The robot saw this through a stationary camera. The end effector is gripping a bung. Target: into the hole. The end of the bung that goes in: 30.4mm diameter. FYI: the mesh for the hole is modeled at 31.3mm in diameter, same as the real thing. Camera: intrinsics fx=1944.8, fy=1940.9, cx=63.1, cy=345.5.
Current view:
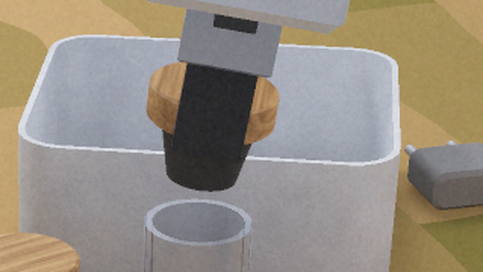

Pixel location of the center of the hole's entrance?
(198, 221)

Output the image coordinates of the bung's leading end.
(201, 175)

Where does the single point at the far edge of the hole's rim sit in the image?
(199, 202)

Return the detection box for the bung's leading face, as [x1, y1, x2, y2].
[166, 160, 236, 191]

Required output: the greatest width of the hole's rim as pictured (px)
93 px

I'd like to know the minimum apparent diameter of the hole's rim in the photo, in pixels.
40 px

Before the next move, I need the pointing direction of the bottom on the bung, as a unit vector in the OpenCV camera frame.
[-0.10, 0.86, 0.51]

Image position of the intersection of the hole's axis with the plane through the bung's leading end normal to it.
(200, 175)

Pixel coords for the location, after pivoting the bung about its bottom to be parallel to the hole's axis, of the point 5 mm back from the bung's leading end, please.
(201, 162)

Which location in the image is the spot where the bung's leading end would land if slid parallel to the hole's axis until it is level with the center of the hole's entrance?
(199, 221)

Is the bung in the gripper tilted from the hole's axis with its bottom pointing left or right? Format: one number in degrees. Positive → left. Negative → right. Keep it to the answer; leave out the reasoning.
5.8
